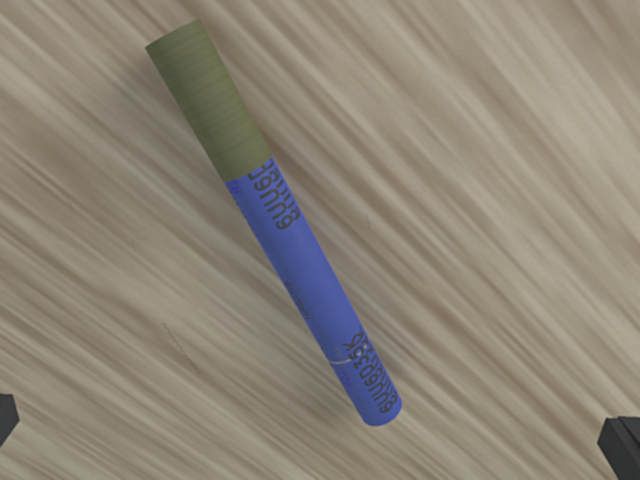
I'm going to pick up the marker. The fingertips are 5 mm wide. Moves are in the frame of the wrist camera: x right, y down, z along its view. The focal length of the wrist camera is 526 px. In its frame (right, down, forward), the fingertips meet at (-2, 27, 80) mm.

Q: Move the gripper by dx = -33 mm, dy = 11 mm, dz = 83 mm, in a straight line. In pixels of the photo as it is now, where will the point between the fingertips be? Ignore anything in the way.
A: (208, 362)

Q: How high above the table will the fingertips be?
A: 24 mm

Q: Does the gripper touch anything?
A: No.
